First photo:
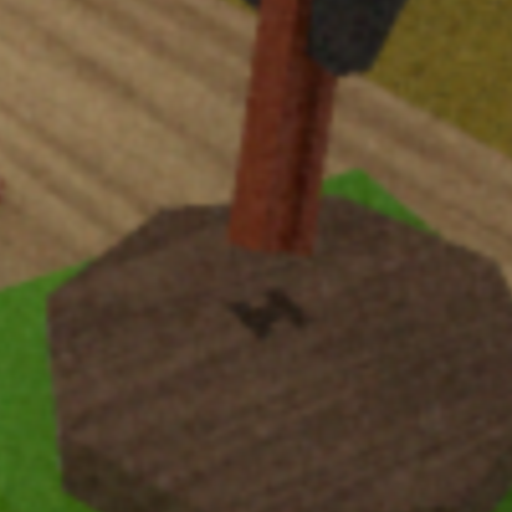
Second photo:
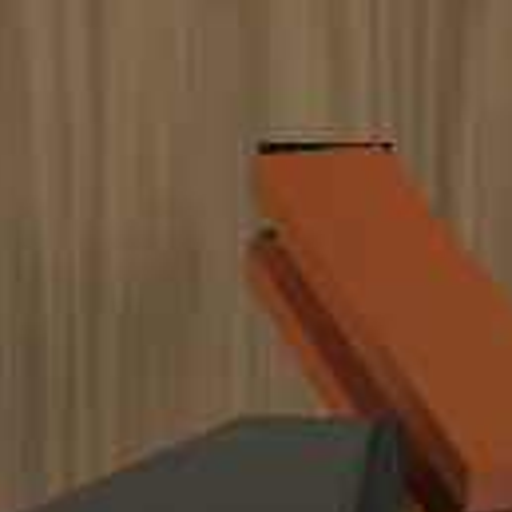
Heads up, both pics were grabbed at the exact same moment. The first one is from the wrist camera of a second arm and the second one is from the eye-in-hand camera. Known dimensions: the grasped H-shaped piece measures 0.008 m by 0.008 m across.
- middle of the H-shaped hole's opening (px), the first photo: (270, 313)
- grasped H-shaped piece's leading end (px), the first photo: (268, 249)
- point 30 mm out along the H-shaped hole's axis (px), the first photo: (280, 122)
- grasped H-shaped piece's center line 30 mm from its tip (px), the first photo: (302, 16)
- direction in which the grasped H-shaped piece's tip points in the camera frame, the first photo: [-0.14, 0.99, 0.09]
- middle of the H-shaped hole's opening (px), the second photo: (324, 209)
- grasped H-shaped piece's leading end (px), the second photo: (312, 211)
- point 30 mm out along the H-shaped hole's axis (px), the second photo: (286, 255)
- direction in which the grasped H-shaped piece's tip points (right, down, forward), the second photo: [-0.33, -0.40, 0.85]
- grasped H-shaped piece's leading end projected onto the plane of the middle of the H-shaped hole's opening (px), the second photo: (324, 198)
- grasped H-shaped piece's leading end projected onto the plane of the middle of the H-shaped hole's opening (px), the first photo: (265, 315)

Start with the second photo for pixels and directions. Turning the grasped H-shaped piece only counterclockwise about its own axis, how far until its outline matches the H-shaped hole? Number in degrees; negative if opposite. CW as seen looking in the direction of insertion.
1.3

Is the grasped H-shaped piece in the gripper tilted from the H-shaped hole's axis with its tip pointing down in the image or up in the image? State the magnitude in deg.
up, 21.4 deg

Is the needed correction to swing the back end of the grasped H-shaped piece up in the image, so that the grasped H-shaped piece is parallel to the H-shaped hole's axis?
yes

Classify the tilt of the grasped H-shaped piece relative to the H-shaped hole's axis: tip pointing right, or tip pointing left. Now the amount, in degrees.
left, 21.8 deg

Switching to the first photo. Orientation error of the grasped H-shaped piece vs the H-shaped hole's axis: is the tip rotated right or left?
left

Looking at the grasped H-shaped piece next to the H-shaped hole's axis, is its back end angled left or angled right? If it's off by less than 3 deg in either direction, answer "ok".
right

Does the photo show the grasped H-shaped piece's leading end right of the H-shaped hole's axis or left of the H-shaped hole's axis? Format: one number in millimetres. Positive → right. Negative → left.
-0.6

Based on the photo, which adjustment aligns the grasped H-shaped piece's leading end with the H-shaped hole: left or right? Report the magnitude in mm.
right, 0.6 mm
